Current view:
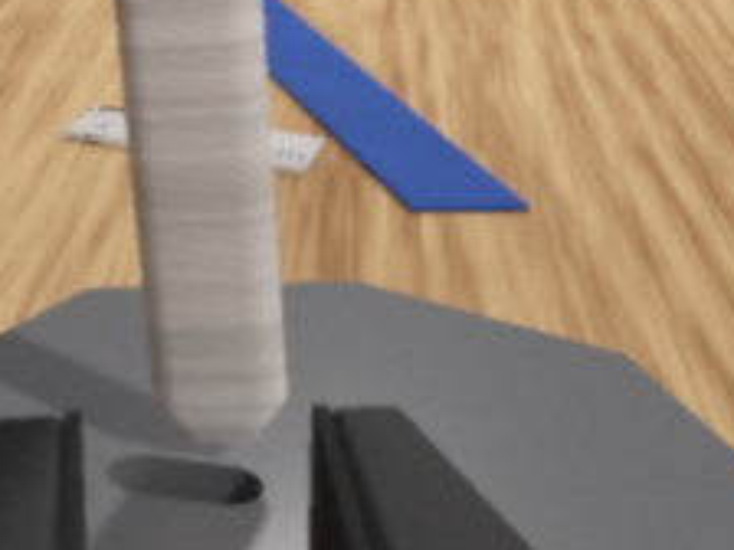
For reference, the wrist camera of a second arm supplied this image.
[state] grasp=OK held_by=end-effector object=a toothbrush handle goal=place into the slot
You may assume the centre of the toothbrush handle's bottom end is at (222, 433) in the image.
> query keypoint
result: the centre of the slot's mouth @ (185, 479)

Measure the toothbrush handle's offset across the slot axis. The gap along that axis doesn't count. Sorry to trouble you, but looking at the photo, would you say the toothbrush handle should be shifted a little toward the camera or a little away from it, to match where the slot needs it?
toward
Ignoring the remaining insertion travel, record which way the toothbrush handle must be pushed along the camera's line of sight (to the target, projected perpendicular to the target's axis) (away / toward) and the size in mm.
Toward, 5.0 mm
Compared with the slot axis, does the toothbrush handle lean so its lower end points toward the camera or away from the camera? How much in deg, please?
Toward, 1°
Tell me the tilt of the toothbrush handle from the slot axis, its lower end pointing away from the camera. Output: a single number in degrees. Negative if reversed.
-1
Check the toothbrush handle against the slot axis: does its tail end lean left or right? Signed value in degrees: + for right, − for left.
-9
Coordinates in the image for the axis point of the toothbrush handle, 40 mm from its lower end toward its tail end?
(191, 50)
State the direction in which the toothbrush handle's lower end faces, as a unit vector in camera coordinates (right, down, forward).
[0.09, 0.90, 0.42]
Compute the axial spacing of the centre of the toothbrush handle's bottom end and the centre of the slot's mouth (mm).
3.1 mm
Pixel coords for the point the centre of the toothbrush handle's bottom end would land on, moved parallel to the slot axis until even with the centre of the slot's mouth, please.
(219, 460)
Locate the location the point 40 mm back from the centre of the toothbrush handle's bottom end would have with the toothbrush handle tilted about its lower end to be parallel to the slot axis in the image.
(260, 52)
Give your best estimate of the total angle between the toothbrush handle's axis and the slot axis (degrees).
9°
